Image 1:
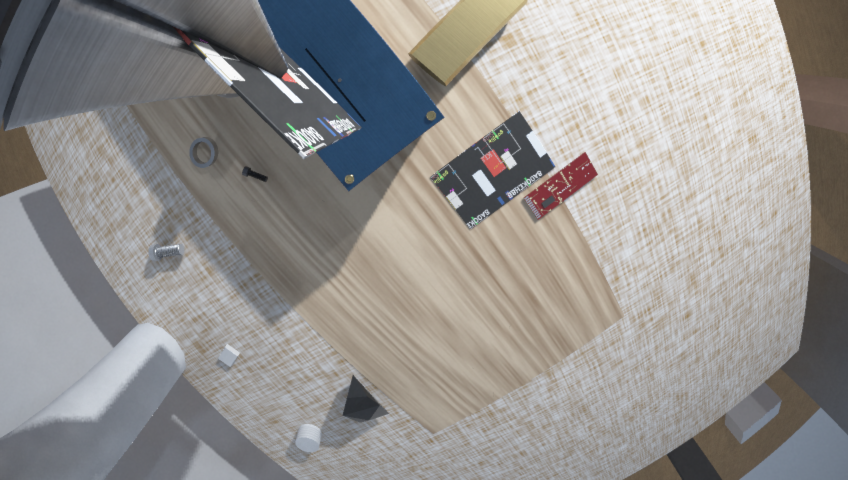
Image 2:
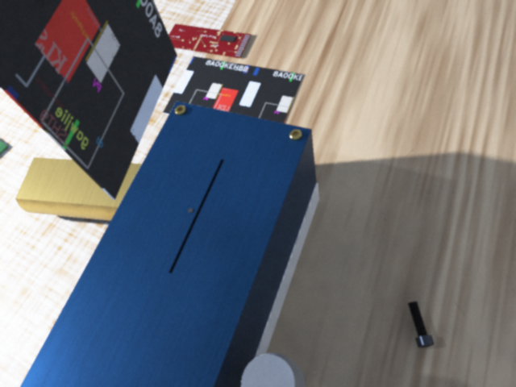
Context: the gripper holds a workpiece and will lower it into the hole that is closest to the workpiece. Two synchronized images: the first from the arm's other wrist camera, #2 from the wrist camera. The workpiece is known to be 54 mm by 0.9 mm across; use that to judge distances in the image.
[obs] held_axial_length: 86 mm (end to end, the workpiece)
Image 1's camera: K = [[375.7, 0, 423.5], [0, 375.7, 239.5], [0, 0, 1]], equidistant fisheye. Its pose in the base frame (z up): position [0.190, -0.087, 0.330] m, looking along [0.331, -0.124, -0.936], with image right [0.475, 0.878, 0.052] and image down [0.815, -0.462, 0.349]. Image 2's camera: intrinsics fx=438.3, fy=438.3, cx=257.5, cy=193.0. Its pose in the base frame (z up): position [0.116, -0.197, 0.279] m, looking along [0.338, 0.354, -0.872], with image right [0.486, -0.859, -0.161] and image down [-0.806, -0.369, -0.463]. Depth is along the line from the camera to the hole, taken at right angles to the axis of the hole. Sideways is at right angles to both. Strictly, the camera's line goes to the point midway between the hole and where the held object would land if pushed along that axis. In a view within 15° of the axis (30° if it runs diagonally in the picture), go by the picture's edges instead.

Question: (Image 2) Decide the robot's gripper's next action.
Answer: Twist the workpiece 6° clockwise, as seen from its rear end. Move the workpiece 3 mm to the left and 2 mm toward the viewer. Then guide it straight in.
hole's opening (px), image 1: (334, 84)
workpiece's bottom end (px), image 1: (314, 82)
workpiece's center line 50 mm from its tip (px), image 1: (272, 73)
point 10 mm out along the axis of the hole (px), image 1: (331, 83)
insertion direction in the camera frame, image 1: [-0.05, -0.35, 0.94]
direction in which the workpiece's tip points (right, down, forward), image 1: [-0.04, -0.35, 0.94]
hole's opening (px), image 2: (198, 212)
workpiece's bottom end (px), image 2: (147, 121)
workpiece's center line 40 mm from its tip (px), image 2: (81, 15)
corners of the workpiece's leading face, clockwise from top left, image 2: (174, 58), (176, 59), (117, 195), (114, 195)
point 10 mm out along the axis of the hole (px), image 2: (190, 202)
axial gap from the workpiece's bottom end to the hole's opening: 58 mm
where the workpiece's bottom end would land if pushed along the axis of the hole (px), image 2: (200, 205)
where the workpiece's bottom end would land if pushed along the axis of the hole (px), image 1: (338, 88)
